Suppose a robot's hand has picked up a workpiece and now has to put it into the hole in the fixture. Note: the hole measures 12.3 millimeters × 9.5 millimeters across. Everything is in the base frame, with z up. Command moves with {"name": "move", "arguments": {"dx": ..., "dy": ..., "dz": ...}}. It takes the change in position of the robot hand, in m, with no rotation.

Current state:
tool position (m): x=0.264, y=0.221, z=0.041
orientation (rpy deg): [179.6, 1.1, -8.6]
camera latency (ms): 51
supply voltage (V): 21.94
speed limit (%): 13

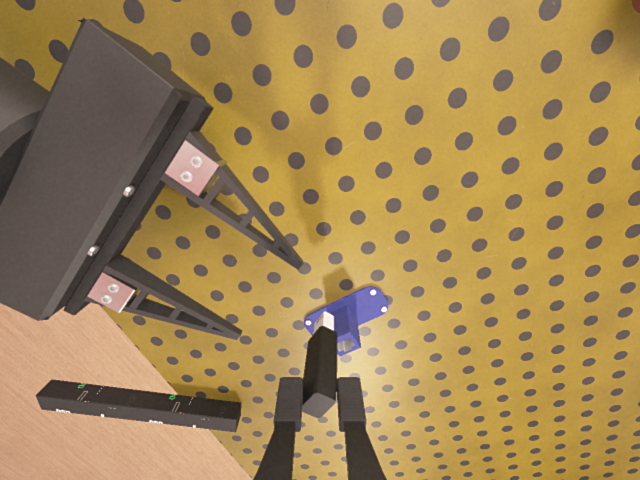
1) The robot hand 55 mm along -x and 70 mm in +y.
{"name": "move", "arguments": {"dx": -0.055, "dy": 0.070, "dz": 0.000}}
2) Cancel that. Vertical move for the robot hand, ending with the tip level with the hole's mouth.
{"name": "move", "arguments": {"dx": 0.000, "dy": 0.000, "dz": -0.006}}
